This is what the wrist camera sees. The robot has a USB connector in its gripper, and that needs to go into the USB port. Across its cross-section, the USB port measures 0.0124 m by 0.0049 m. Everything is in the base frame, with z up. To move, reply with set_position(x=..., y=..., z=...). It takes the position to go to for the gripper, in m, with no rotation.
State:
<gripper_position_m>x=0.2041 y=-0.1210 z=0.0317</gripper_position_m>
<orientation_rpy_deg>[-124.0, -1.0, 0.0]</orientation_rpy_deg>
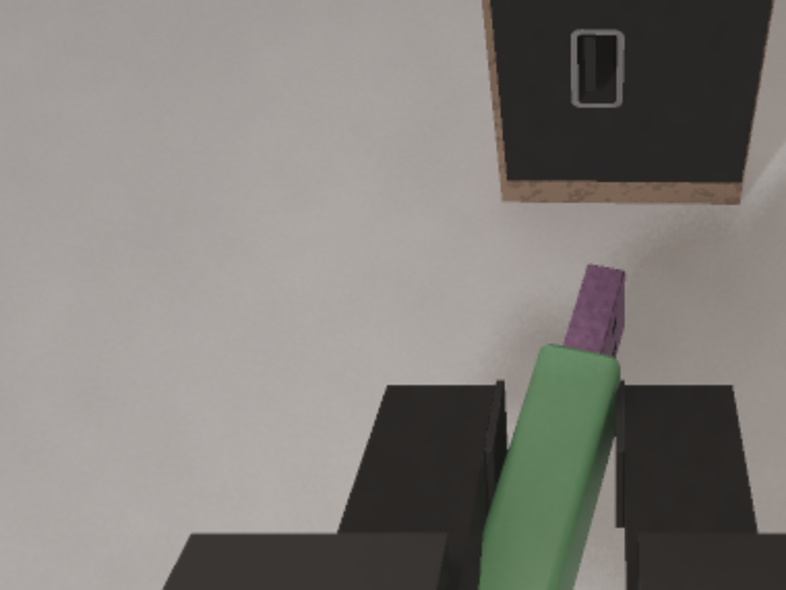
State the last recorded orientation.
[-124.0, -1.0, 0.0]

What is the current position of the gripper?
x=0.2041 y=-0.1210 z=0.0317
